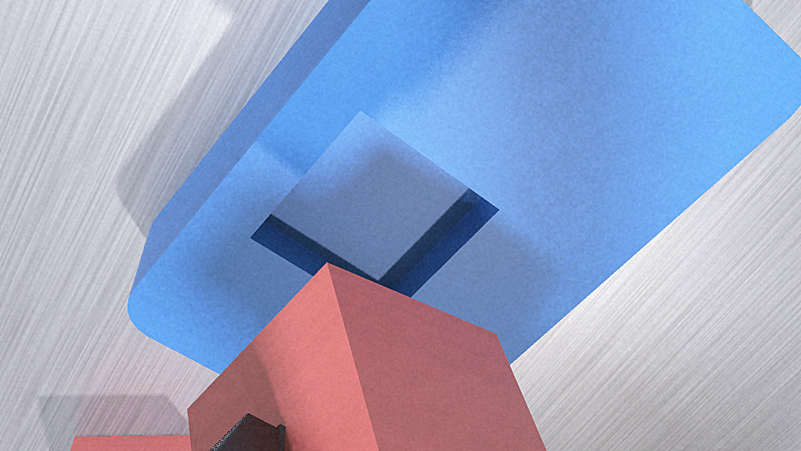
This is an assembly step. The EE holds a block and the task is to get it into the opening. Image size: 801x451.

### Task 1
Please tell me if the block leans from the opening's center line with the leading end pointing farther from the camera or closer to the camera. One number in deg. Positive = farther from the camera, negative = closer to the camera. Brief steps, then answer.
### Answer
Leading end at [344, 369]
10 mm back along its center line: [364, 443]
If it were straight, that would be at [346, 435]
The difference has a component of 12.2 px farther from the camera
At about 6.78 px/mm, that's 12.2 / 6.78 = 1.8 mm
Its back end leans asin(1.8 / 10) = 10° that way, so its leading end points closer to the camera
=> -10
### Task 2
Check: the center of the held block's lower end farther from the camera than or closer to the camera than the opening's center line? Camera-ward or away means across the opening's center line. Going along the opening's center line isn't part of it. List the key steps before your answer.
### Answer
Leading end at [344, 369], opening at [374, 223]
Gap along the axis ≈ 40.0 mm
Pushed straight in, it lands at [340, 188]
Its miss has a component of 37.5 px closer to the camera
Scale that way ≈ 5.58 px/mm
Offset = 37.5 / 5.58 = 6.7 mm
=> closer
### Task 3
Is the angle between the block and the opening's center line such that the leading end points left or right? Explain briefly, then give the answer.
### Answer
Leading end at [344, 369]
10 mm back along its center line: [364, 443]
If it were straight, that would be at [346, 435]
The difference has a component of 17.4 px right
At about 9.6 px/mm, that's 17.4 / 9.6 = 1.8 mm
Its back end leans asin(1.8 / 10) = 10° that way, so its leading end points left
=> left
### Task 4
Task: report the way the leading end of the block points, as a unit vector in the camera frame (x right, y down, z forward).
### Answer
[-0.24, -0.67, 0.70]
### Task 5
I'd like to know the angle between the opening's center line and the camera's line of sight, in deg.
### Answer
33°
